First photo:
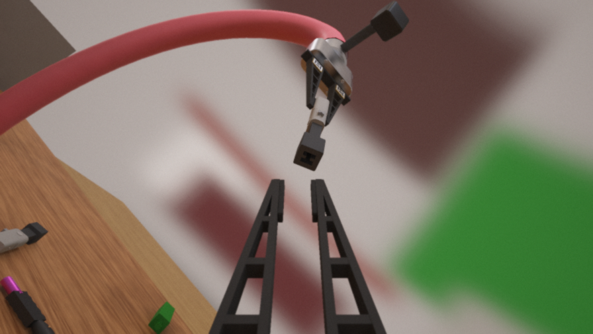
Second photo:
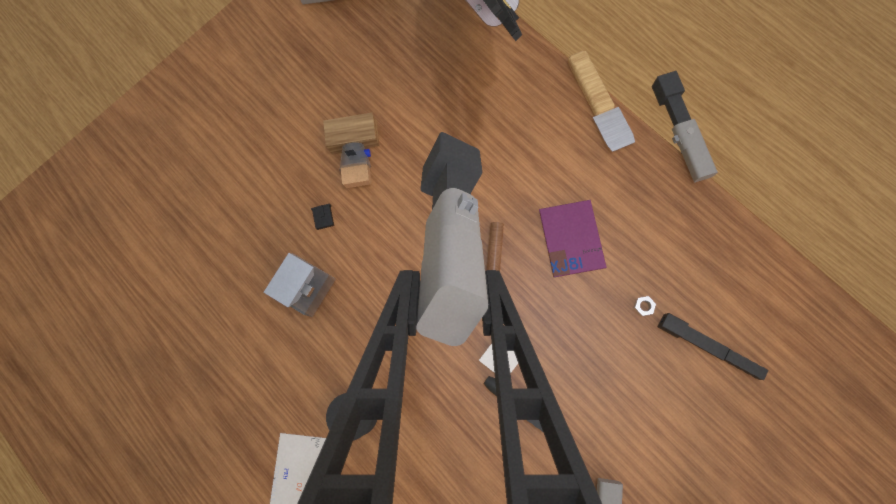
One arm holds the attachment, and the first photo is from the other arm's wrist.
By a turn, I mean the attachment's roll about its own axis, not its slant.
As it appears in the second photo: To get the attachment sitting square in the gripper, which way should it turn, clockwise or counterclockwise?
Counterclockwise
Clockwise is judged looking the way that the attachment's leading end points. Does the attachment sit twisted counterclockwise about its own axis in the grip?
No
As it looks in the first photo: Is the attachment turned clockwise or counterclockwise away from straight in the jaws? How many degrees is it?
Counterclockwise, 26°
